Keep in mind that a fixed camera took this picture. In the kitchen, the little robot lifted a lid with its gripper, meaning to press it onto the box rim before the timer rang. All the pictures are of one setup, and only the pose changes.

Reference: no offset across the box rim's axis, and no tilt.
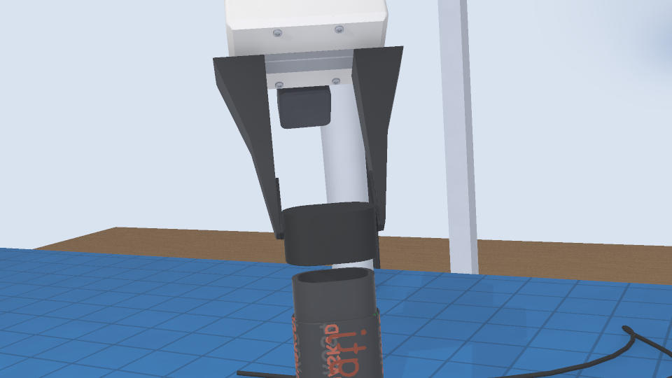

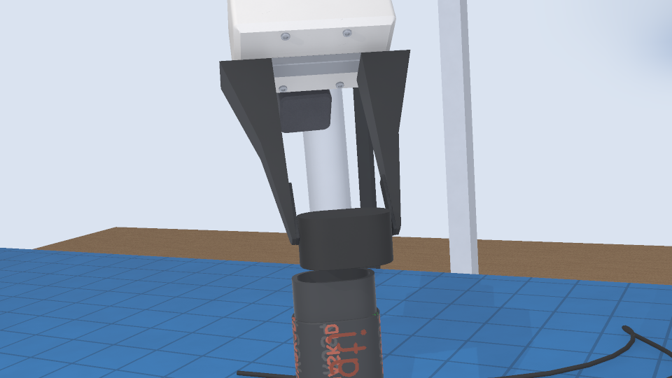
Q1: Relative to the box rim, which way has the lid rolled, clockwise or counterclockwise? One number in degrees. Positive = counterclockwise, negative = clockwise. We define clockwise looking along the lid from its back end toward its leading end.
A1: 3
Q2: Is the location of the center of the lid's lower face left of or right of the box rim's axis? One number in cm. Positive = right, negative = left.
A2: 0.72
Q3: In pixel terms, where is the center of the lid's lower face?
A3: [346, 262]
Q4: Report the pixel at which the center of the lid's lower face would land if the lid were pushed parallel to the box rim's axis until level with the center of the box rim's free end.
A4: [347, 275]
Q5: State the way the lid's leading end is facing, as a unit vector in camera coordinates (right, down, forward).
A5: [0.06, 0.99, 0.10]

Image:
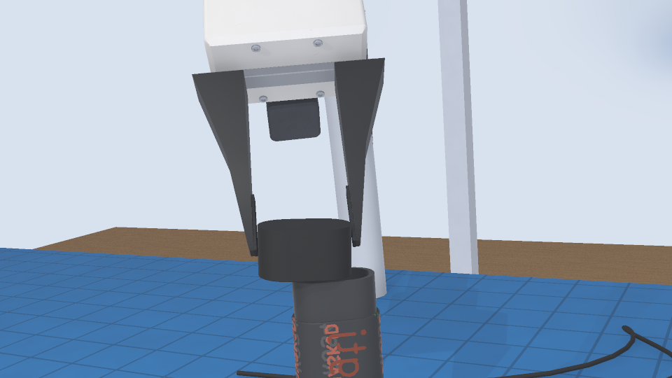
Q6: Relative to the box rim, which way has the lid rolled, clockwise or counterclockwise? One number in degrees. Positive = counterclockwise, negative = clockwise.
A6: -1
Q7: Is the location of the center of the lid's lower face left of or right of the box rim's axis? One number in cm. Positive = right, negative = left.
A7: -1.40
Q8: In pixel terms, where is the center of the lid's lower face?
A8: [305, 273]
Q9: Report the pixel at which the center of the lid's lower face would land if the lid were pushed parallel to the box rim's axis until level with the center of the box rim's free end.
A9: [305, 278]
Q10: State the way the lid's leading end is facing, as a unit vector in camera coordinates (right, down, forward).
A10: [0.01, 0.99, 0.14]

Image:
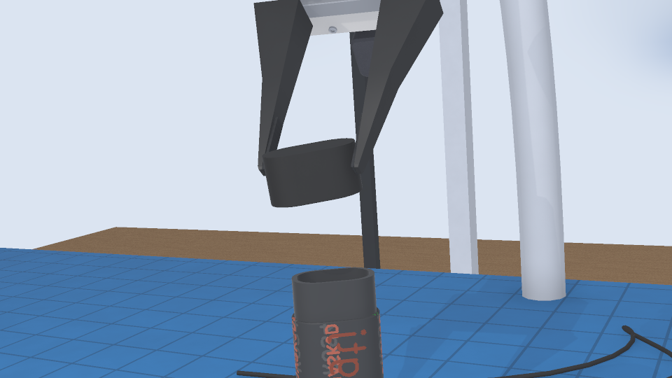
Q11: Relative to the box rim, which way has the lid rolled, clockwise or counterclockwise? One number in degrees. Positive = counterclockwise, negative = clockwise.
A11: -1
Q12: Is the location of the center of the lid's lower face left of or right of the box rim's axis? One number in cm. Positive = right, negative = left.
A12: -0.53
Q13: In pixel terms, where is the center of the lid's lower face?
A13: [317, 196]
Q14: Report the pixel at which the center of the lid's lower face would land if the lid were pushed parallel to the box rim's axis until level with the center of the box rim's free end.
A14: [322, 274]
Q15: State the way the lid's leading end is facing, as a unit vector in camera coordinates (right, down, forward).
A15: [0.17, 0.97, 0.19]

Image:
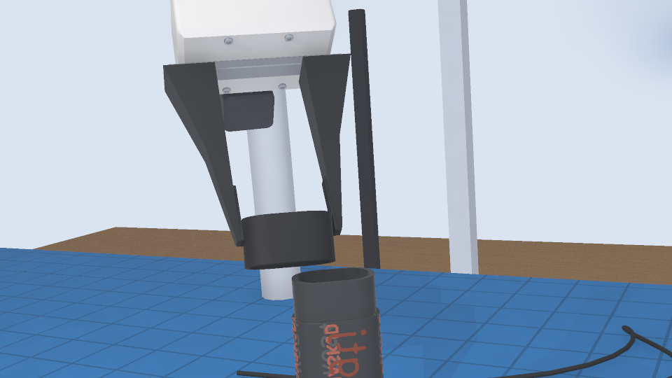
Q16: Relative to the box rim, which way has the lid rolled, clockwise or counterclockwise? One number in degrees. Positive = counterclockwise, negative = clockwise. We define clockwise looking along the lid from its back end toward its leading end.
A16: -1
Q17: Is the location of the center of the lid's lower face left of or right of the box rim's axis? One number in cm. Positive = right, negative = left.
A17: -2.13
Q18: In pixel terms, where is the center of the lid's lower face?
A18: [290, 265]
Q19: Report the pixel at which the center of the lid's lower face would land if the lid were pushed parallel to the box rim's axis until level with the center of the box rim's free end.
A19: [291, 274]
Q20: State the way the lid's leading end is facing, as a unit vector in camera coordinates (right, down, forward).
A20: [0.09, 0.98, -0.17]

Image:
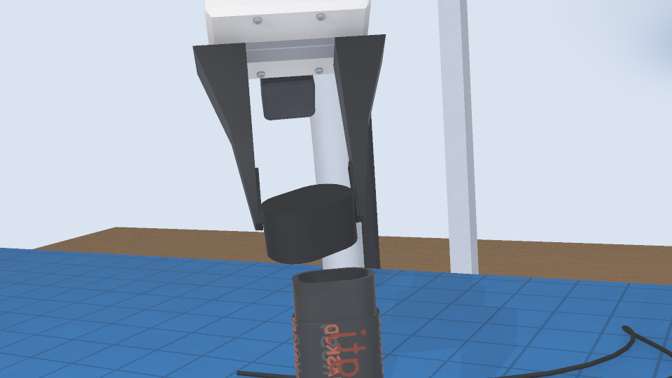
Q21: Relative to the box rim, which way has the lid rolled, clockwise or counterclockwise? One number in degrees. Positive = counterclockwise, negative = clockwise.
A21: 31
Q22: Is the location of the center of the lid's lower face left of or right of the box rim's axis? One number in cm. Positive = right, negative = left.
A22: -0.91
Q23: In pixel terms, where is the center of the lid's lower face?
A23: [312, 246]
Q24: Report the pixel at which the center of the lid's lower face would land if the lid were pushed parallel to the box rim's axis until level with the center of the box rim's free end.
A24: [315, 278]
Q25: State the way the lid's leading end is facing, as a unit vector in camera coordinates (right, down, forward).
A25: [0.10, 0.95, 0.31]

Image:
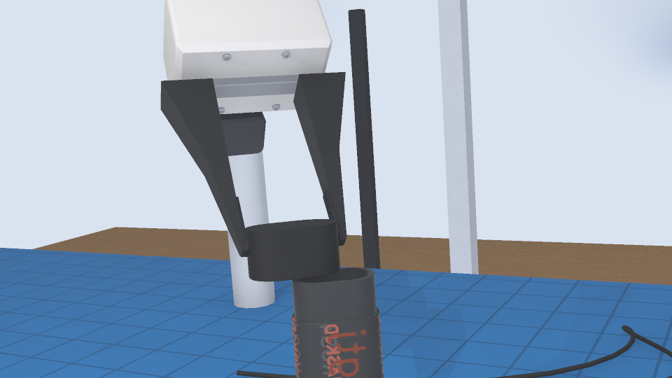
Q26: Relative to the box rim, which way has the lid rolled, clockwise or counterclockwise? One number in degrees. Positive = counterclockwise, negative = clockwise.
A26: 12
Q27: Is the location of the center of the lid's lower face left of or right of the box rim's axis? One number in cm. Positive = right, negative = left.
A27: -1.93
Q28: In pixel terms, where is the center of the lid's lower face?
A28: [294, 273]
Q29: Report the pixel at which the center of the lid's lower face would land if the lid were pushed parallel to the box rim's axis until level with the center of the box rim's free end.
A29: [294, 275]
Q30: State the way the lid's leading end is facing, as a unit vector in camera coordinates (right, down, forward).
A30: [0.07, 0.99, 0.07]

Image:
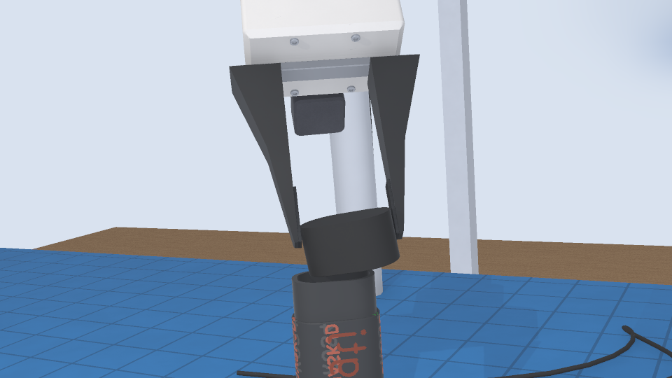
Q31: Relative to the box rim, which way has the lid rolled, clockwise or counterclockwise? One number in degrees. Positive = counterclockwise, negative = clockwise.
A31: -24
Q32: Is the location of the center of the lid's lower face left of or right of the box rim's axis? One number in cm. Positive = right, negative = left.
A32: 1.12
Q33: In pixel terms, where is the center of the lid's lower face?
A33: [354, 265]
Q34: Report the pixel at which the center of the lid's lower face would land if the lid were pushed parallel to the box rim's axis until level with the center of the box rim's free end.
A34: [355, 273]
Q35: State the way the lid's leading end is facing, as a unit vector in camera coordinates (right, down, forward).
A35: [0.21, 0.97, 0.10]
